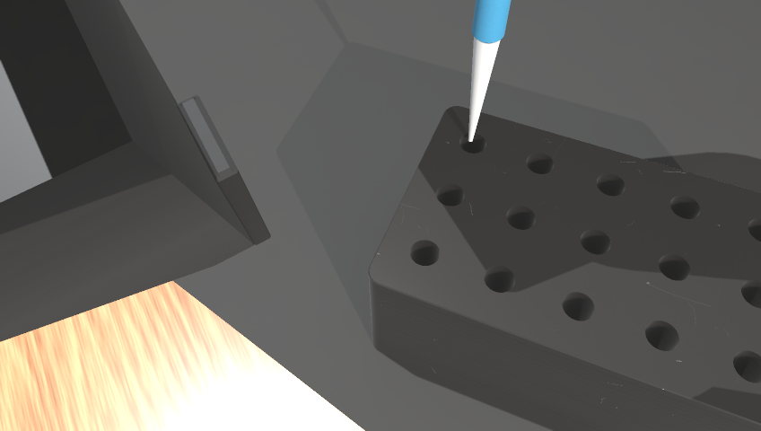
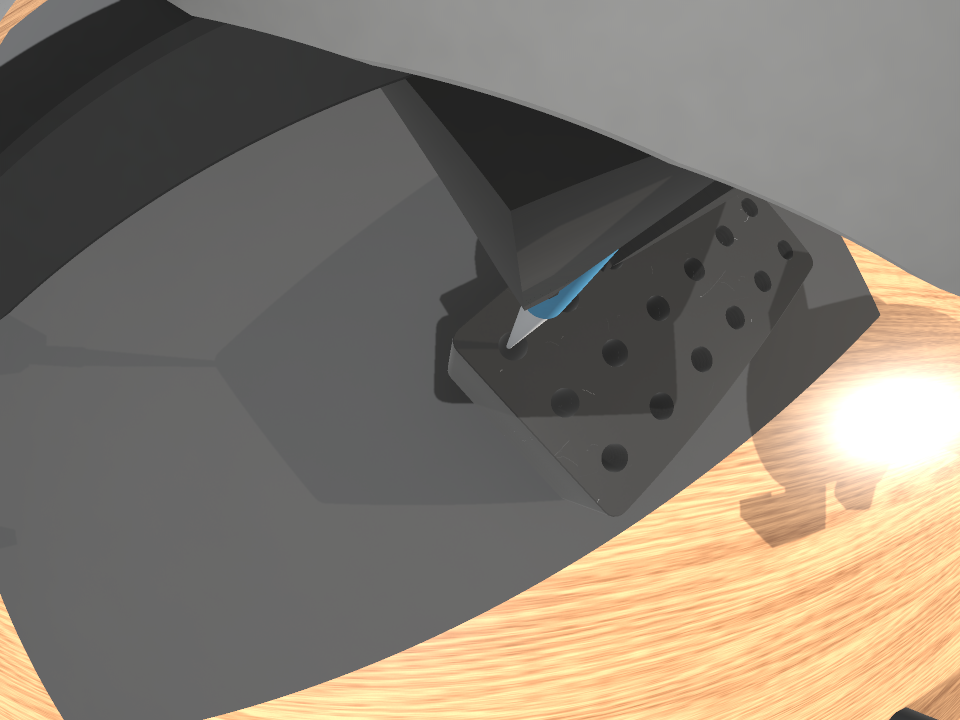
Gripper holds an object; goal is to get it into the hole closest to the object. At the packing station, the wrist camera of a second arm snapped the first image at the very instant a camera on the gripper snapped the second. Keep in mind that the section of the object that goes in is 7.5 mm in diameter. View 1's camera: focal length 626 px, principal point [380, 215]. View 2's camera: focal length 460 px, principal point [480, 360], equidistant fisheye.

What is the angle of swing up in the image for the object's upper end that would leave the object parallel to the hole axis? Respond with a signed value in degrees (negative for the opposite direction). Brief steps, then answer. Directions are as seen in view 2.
Leading end at [508, 346]
30 mm back along its center line: [529, 318]
If it were straight, that would be at [529, 318]
The difference has a component of 0.0 px up in the image
At about 4.14 px/mm, that's 0.0 / 4.14 = 0.0 mm
Its upper end leans asin(0.0 / 30) = 0° that way
Answer: 0
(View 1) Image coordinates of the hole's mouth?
[472, 143]
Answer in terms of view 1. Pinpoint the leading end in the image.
[470, 140]
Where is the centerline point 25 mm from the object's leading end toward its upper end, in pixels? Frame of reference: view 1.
[479, 85]
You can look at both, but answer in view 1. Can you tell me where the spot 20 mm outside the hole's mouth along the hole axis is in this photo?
[480, 100]
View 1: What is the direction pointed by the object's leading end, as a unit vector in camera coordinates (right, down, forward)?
[0.01, 0.56, 0.83]
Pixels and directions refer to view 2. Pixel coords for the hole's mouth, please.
[513, 345]
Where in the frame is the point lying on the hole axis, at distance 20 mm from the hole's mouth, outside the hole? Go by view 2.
[526, 328]
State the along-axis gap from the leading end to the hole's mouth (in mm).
0.1
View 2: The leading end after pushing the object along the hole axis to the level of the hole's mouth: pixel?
[508, 346]
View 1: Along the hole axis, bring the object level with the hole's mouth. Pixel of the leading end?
[470, 140]
